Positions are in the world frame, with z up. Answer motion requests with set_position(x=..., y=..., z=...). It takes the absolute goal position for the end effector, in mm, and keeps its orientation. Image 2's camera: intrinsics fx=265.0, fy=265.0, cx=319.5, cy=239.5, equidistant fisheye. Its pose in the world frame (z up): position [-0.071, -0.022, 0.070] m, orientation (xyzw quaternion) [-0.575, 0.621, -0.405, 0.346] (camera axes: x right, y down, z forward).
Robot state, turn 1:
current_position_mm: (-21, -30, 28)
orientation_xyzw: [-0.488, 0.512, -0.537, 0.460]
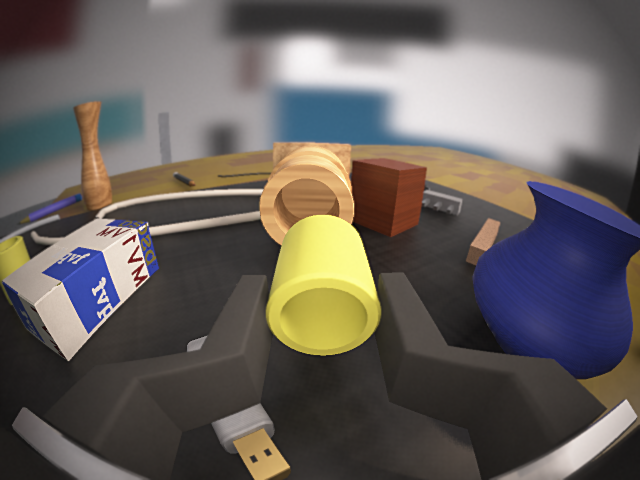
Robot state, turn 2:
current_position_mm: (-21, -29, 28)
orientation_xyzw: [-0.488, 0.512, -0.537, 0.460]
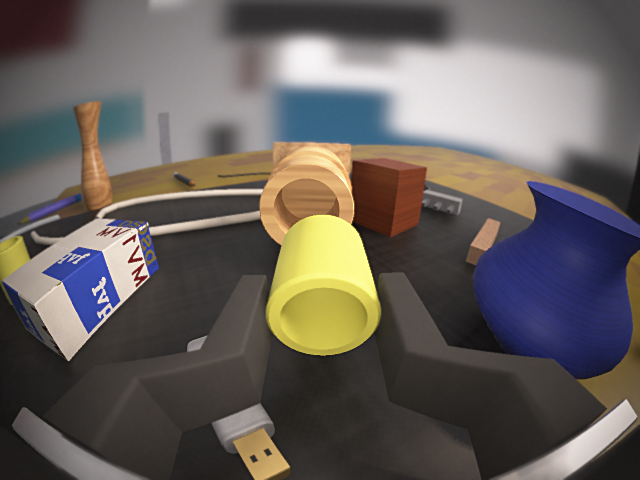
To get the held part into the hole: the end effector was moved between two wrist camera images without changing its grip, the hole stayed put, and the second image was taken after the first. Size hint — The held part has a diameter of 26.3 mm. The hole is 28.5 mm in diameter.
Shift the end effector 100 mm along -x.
set_position(x=-121, y=-29, z=28)
